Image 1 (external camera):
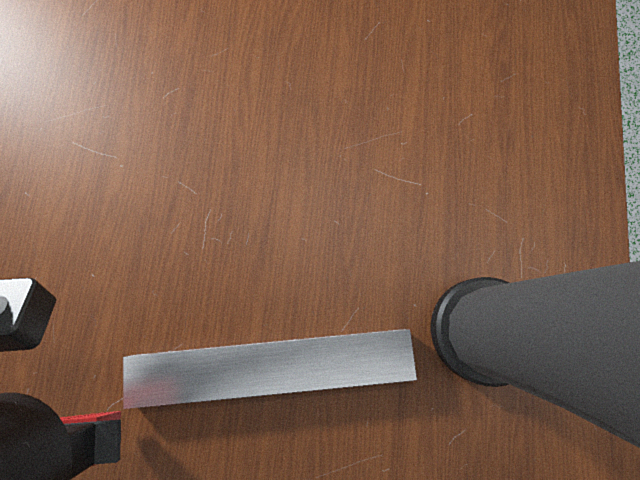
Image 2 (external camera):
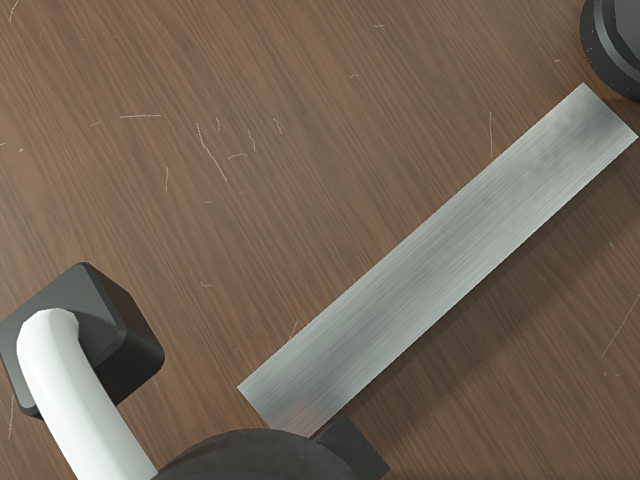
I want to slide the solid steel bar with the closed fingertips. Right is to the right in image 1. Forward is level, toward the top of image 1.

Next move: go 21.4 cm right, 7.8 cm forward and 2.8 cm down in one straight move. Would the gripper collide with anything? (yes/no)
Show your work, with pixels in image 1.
Path of the gripper's tip: (113, 414) to (370, 316)
Height above the table: 1.5 cm to -1.3 cm
After 0.6 cm, a finger hits the solid steel bar at (123, 408).
Answer: yes
